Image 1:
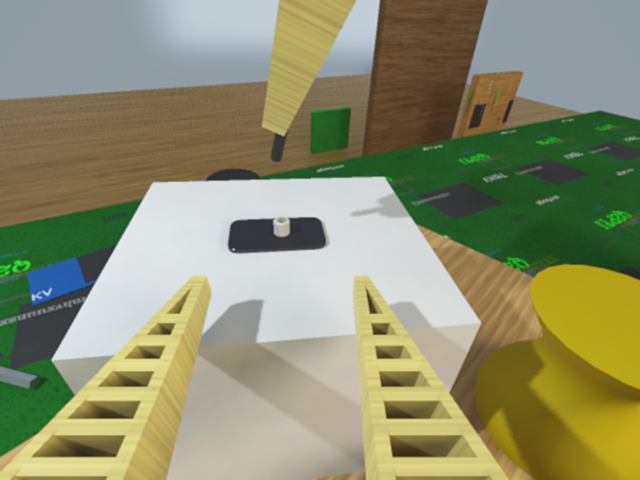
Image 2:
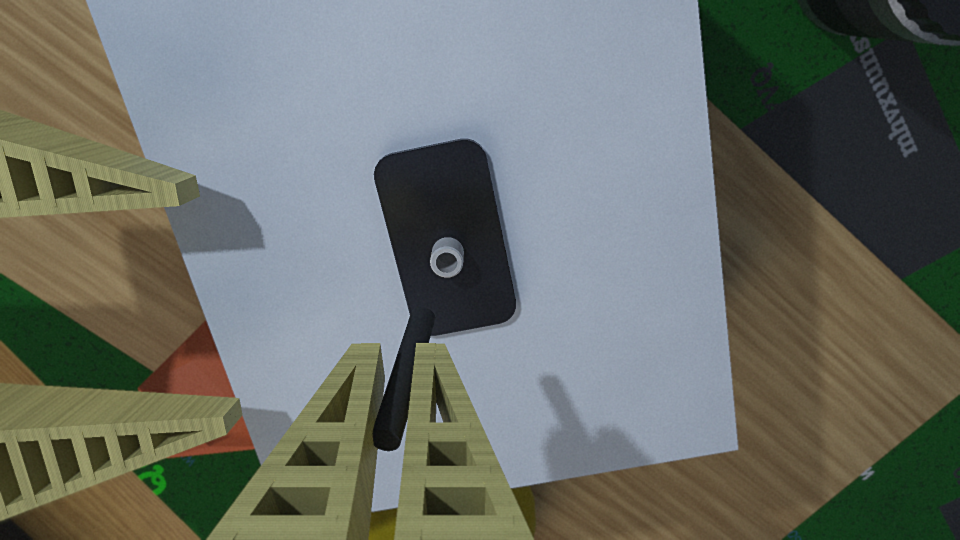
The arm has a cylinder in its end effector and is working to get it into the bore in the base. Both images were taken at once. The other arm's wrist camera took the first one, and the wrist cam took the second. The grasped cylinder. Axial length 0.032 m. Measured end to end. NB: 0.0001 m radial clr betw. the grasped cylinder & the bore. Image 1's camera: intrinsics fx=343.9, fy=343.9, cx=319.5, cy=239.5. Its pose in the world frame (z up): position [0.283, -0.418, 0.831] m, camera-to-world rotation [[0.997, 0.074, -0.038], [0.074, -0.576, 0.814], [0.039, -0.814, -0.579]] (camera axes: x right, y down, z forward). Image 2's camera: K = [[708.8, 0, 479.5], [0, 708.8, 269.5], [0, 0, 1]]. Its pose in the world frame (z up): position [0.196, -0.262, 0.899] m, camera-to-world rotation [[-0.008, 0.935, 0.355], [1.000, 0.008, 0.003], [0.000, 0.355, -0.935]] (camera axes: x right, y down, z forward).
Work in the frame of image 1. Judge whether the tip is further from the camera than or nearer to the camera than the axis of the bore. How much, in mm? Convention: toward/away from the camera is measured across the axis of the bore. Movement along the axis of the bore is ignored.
3 mm nearer
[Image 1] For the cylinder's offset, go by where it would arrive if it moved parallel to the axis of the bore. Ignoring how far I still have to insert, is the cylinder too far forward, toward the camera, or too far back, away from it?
It's too far forward.
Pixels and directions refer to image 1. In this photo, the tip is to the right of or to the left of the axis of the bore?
Left
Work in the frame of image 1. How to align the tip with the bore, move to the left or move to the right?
Right
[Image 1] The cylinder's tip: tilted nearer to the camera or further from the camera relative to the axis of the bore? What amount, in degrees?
9.6° further
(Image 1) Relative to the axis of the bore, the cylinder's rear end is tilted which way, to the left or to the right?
Right
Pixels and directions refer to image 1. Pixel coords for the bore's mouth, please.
(281, 220)
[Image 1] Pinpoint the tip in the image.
(275, 158)
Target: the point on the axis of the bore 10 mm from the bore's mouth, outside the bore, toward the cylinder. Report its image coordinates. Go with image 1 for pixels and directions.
(280, 203)
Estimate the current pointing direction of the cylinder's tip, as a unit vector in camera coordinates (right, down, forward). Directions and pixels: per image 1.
[-0.27, 0.70, 0.67]
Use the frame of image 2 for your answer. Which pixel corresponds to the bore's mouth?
(446, 262)
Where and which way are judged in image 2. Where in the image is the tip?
(422, 316)
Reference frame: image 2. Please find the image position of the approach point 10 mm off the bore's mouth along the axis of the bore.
(444, 277)
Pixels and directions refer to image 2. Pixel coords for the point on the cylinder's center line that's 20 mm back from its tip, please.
(401, 387)
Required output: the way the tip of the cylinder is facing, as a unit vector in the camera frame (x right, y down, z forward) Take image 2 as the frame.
[0.12, -0.57, 0.82]
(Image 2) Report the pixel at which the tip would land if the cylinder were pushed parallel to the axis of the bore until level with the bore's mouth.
(433, 258)
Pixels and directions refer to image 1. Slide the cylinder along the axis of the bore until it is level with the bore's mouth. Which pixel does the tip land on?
(278, 223)
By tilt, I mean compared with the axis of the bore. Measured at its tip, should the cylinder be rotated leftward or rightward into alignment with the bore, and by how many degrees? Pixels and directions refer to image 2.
Leftward, 4.7°
